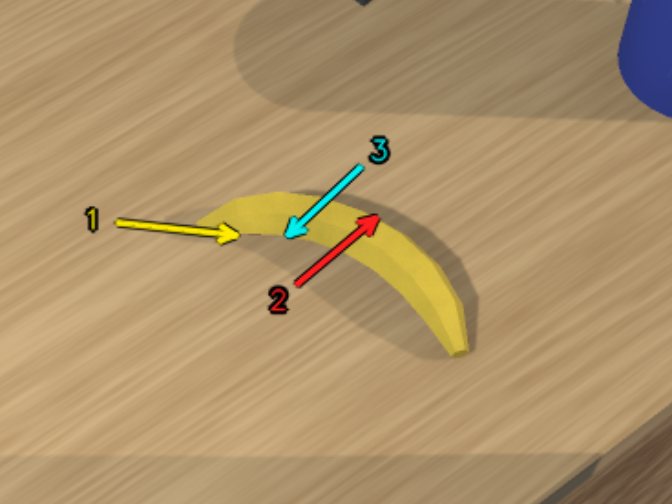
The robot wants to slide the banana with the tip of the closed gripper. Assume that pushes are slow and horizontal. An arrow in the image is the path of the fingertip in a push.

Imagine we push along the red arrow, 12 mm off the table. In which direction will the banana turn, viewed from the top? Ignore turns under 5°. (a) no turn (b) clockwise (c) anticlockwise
b
